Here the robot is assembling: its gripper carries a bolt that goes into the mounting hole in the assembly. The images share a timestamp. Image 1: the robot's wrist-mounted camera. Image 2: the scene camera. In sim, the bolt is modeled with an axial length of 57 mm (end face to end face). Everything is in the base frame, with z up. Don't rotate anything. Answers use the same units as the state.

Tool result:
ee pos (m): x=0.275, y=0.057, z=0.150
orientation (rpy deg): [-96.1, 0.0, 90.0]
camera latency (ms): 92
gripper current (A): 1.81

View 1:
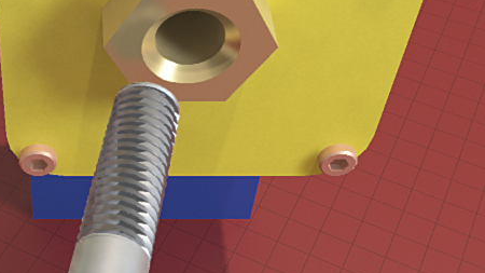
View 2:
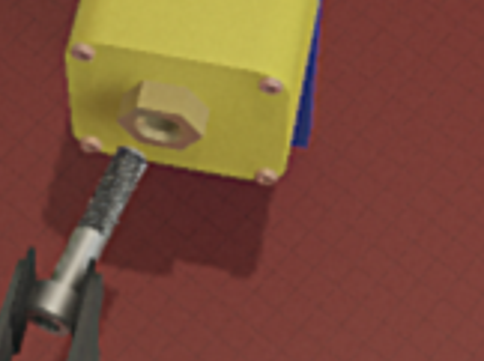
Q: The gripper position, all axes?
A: x=0.275, y=0.057, z=0.150

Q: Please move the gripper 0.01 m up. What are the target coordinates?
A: x=0.275, y=0.057, z=0.160

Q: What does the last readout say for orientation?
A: [-96.1, 0.0, 90.0]
